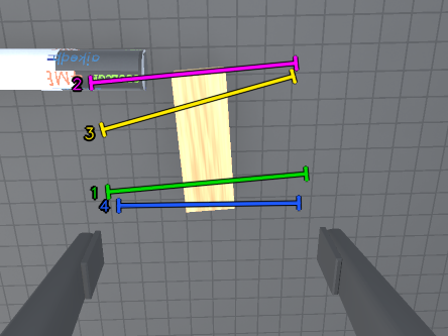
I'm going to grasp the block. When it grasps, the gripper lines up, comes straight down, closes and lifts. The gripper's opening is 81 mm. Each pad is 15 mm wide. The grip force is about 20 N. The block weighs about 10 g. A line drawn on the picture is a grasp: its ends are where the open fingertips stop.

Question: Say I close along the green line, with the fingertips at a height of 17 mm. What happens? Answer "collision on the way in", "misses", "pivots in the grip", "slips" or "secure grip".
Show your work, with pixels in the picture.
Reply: Open fingertips: (108, 191) and (306, 173)
Way in: clear.
Between the pads: nothing. They close 3 mm short of it.
Answer: misses
